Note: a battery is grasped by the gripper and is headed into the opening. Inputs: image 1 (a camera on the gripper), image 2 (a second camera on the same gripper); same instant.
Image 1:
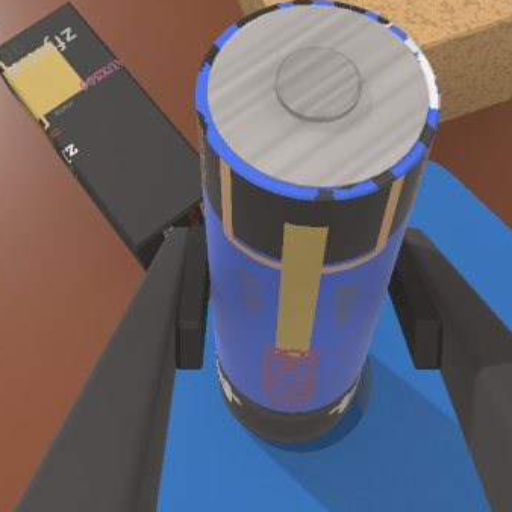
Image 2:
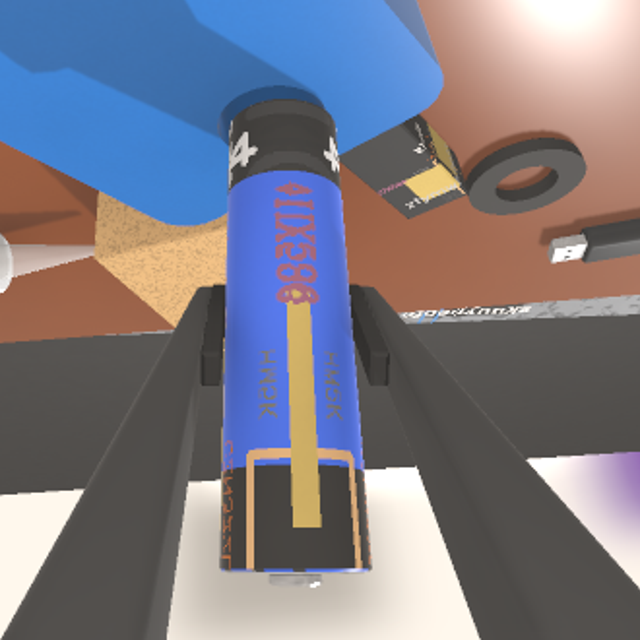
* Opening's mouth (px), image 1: (299, 375)
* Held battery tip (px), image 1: (287, 371)
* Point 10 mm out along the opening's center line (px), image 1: (297, 356)
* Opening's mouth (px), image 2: (272, 124)
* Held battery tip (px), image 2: (282, 129)
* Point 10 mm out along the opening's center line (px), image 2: (278, 170)
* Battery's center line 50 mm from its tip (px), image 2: (291, 439)
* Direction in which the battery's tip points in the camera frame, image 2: [0.00, -0.86, 0.52]
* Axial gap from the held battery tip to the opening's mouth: 0.0011 m
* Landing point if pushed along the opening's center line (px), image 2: (281, 124)
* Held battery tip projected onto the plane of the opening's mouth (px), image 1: (287, 373)
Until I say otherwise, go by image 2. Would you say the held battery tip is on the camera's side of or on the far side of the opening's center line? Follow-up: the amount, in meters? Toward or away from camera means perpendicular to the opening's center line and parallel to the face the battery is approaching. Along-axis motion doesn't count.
Far side, 0.0005 m
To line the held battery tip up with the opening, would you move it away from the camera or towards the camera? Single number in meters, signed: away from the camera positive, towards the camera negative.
-0.0005
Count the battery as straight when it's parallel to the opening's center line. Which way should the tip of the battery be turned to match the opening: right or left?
Left
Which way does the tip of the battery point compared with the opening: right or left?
Right
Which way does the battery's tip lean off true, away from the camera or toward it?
Toward
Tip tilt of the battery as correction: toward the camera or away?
As correction, the tip should be tilted 4° away from the camera.
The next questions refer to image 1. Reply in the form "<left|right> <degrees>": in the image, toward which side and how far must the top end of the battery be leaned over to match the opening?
left 5
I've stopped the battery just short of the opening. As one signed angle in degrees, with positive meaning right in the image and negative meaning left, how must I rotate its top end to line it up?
-5°
